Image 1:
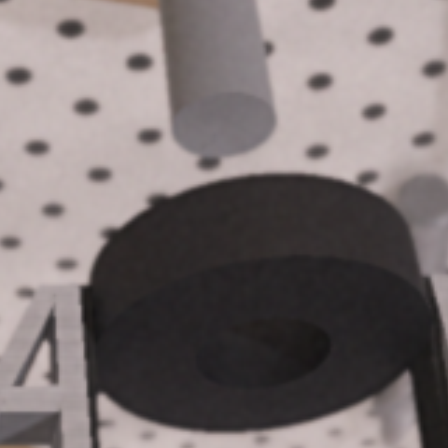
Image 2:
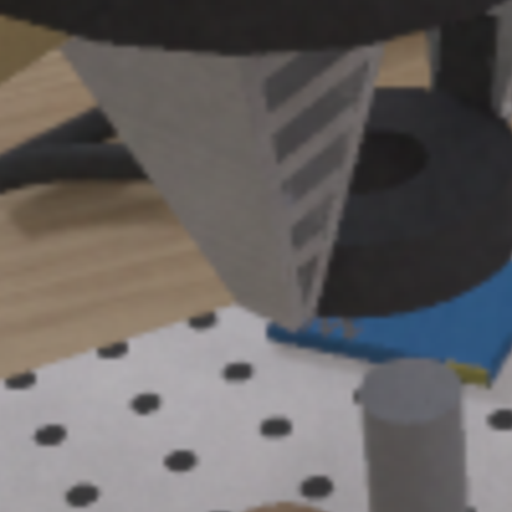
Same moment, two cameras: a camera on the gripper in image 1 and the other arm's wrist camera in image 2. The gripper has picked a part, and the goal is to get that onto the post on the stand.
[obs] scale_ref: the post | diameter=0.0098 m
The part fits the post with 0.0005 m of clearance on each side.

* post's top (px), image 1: (224, 126)
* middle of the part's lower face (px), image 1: (252, 273)
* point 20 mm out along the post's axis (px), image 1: (247, 320)
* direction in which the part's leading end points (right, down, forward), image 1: [0.03, -0.73, 0.69]
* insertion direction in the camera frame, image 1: [0.04, -0.77, 0.64]
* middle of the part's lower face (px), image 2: (378, 234)
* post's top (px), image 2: (410, 389)
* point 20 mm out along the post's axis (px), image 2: (397, 215)
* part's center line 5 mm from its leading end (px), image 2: (372, 187)
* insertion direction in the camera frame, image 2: [0.06, 0.83, 0.55]
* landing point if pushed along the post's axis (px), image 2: (390, 381)
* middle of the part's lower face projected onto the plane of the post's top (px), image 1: (231, 110)
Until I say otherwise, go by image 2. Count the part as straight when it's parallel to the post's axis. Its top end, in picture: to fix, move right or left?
right
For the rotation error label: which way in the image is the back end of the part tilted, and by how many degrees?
Left, 3°
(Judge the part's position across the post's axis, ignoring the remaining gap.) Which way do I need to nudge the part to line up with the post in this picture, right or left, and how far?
Right, 1.9 mm
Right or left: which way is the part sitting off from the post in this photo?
left
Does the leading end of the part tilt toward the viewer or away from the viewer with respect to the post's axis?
toward
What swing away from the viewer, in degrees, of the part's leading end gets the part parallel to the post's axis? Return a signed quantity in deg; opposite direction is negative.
+2
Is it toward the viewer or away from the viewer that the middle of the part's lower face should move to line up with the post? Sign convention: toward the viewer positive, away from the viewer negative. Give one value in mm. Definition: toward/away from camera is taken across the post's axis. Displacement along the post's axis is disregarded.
+1.5
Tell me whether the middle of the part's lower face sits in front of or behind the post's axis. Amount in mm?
1.5 mm behind
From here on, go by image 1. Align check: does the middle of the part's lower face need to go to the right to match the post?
no
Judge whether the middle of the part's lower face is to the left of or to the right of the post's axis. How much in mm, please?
0.8 mm right
